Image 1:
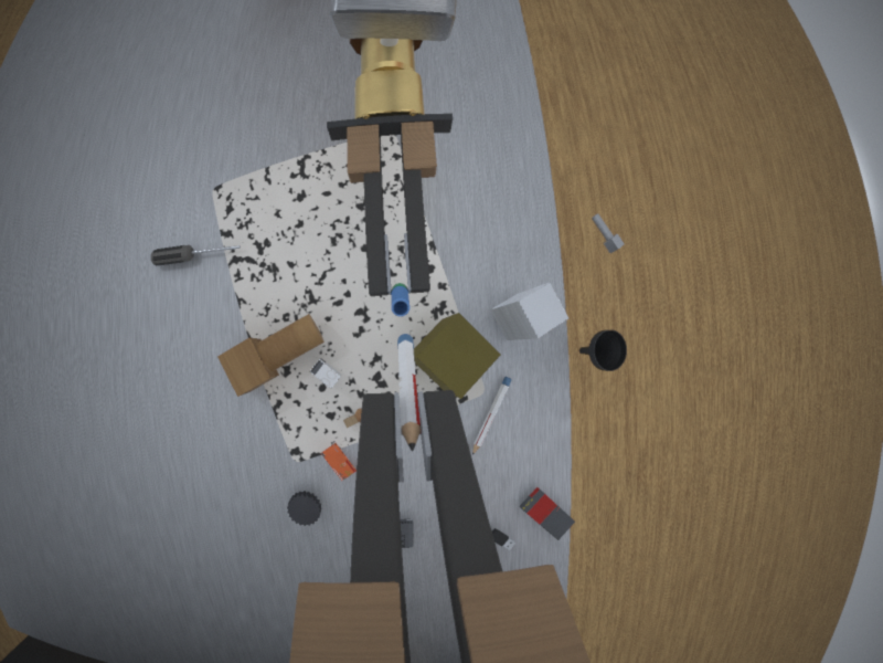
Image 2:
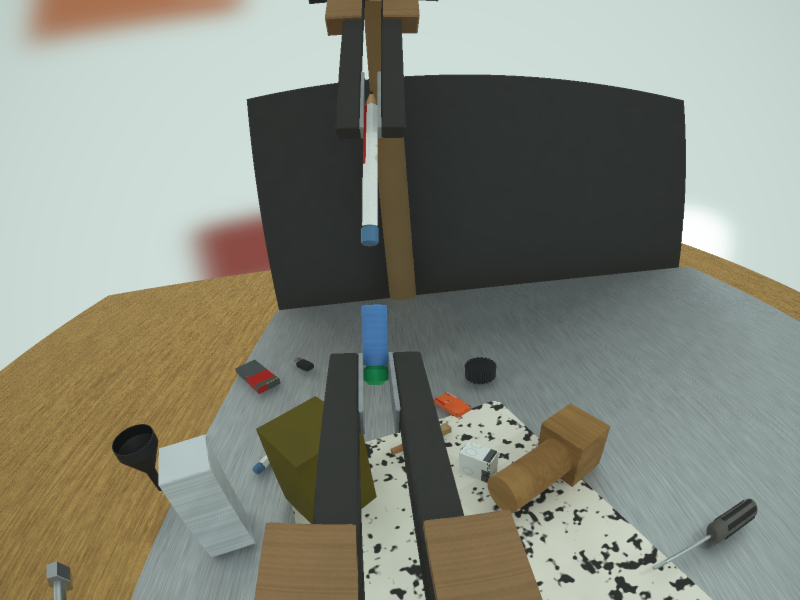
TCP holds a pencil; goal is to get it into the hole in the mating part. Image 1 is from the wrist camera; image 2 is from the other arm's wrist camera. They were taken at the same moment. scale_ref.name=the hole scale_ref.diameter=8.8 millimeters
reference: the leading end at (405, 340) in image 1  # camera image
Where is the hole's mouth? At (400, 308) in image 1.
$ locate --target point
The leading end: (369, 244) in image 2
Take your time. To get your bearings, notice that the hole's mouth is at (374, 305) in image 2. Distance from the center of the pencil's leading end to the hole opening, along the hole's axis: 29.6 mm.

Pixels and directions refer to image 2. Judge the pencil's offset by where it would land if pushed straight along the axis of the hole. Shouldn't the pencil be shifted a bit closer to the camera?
Yes
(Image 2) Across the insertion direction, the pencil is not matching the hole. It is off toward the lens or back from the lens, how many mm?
Back from the lens, 7.4 mm.
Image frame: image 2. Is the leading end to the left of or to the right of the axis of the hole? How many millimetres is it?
Left, 1.6 mm
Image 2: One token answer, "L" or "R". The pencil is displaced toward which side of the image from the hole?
L
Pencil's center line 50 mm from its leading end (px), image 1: (408, 389)
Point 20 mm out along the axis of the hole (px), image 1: (401, 320)
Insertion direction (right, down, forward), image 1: [-0.12, -0.40, 0.91]
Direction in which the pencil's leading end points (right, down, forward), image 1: [-0.12, -0.40, 0.91]
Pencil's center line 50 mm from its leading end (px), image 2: (370, 151)
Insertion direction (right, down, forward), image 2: [0.03, 1.00, -0.08]
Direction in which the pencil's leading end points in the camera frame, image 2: [0.02, 1.00, -0.09]
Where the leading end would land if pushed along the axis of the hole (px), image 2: (370, 306)
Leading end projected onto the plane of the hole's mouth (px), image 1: (403, 319)
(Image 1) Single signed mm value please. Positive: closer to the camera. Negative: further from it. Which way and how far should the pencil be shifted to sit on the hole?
7.4
